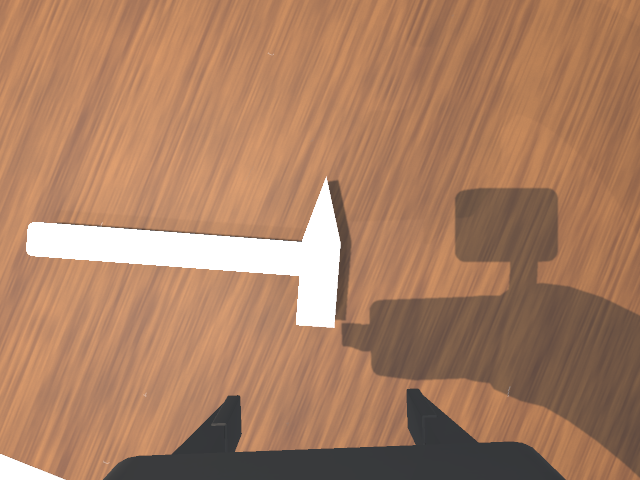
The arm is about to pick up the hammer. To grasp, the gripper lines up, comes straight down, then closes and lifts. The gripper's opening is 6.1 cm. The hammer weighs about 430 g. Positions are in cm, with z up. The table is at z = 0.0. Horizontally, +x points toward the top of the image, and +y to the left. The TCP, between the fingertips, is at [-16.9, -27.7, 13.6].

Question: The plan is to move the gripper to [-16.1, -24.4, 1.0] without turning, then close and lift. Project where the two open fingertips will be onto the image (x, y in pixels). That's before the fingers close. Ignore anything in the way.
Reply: [228, 321] and [317, 318]

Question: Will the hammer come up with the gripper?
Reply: No.

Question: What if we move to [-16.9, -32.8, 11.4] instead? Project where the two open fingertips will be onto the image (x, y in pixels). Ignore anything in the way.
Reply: [371, 391] and [514, 385]

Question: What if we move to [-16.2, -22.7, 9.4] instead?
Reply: [152, 360] and [280, 355]

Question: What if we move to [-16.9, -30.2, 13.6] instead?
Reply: [309, 414] and [474, 408]

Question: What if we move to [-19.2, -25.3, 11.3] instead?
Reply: [196, 443] and [338, 438]

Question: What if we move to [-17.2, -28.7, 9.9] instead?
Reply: [278, 384] and [409, 379]

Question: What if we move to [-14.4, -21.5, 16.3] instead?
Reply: [14, 373] and [219, 366]

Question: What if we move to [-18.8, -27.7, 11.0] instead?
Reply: [253, 430] and [392, 424]

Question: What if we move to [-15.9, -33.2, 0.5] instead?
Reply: [355, 316] and [441, 313]
